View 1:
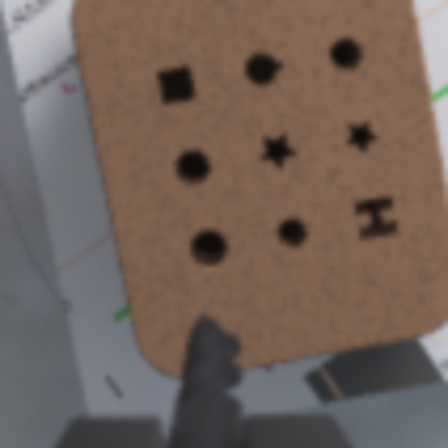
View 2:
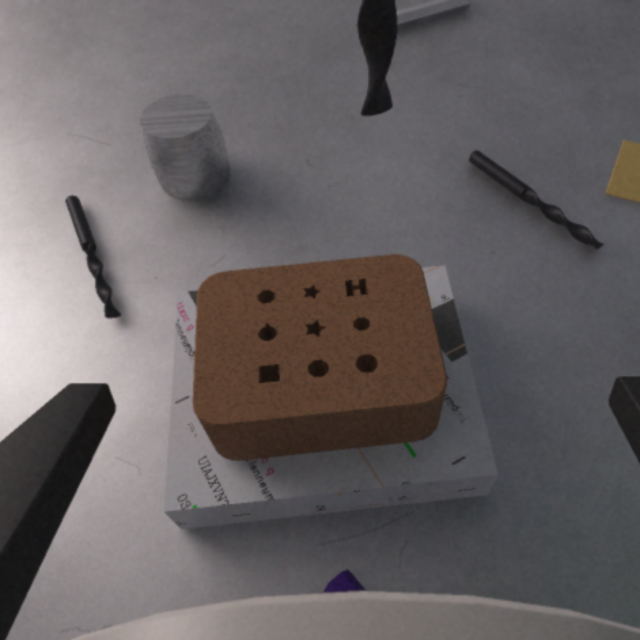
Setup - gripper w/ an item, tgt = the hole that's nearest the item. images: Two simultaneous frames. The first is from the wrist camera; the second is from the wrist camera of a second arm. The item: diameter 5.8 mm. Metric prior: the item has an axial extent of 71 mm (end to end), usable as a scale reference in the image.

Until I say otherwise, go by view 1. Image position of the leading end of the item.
(214,339)

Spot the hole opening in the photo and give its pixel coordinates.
(208,248)

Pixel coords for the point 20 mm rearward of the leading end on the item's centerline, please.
(211,376)

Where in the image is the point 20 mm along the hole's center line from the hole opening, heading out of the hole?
(208,263)

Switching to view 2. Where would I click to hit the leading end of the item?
(376,109)

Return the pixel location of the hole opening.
(367,363)

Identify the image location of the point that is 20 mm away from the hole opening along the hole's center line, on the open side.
(366,316)

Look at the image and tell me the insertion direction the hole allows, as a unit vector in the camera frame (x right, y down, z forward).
[0.03, 0.50, 0.87]

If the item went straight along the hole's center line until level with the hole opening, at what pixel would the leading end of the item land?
(375,360)

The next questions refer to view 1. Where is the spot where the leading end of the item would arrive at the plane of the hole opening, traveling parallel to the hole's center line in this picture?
(214,261)
